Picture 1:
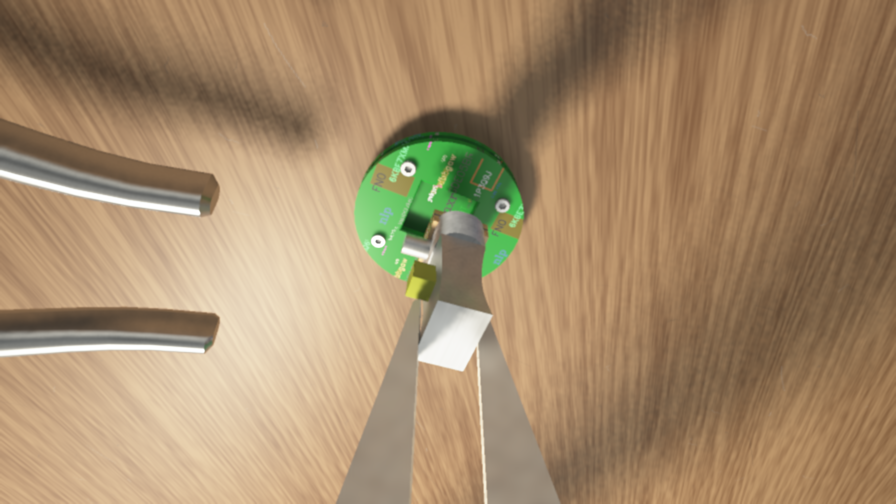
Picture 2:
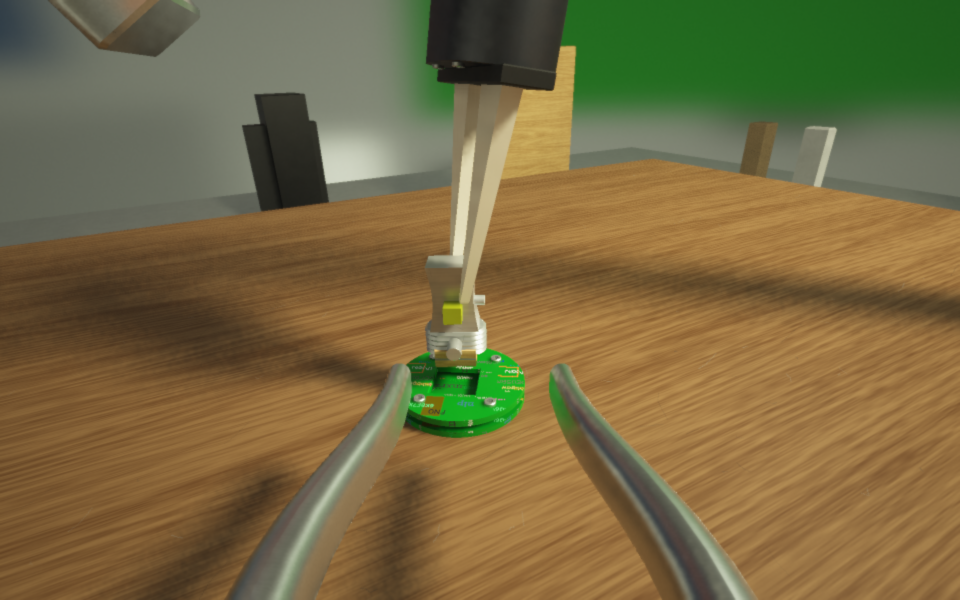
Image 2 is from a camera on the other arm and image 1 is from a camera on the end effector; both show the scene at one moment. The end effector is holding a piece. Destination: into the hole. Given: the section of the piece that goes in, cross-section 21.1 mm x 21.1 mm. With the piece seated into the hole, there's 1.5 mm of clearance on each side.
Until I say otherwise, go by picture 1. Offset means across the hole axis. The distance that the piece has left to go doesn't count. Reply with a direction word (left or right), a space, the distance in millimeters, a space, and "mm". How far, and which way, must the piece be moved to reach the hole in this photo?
left 5.4 mm

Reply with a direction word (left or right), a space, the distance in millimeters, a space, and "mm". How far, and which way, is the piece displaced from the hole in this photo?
right 5.4 mm

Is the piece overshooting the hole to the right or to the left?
right

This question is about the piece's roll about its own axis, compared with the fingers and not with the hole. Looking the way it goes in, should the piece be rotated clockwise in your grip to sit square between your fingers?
No

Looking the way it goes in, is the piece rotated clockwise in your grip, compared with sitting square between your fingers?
Yes

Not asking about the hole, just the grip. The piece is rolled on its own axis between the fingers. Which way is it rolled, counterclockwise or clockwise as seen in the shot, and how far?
Clockwise, 19°

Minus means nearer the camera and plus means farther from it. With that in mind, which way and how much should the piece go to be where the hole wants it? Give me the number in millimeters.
-3.1 mm

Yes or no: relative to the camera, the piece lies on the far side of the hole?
Yes

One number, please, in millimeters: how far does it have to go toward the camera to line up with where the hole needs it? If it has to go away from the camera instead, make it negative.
+3.1 mm

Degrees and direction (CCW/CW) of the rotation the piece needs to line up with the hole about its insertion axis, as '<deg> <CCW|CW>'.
5 CW

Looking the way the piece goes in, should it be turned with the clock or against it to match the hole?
With it
